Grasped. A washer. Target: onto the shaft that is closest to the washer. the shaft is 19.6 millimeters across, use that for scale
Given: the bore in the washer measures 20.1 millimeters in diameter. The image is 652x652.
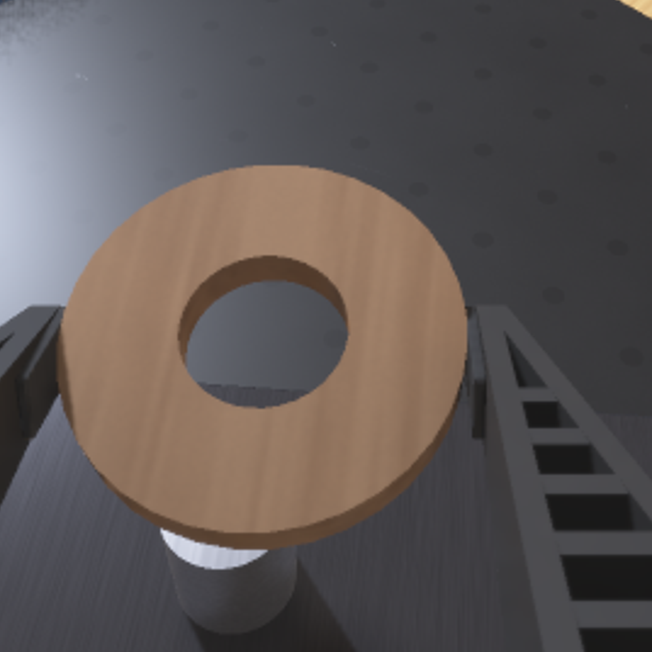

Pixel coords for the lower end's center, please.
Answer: (268, 351)
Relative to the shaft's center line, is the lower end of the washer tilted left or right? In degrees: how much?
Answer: right, 3.5°
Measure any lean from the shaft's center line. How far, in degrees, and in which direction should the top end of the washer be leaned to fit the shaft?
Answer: 3.5° to the right
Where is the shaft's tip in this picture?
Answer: (225, 506)
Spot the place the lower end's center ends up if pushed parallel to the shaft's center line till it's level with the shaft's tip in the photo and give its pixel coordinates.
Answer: (284, 519)
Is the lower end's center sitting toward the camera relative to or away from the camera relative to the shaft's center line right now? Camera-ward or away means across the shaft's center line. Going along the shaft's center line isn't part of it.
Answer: toward
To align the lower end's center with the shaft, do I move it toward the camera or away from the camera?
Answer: away
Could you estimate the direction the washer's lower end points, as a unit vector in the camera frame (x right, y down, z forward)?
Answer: [0.00, 0.59, 0.81]
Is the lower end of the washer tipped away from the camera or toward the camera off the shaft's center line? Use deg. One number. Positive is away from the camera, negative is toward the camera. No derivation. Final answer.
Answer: 10.3
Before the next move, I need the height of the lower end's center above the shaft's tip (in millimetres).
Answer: 40.4 mm
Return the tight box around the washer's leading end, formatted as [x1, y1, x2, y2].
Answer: [71, 191, 464, 550]
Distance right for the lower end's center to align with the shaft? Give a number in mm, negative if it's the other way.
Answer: -8.4
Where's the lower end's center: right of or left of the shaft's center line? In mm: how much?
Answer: right, 8.4 mm
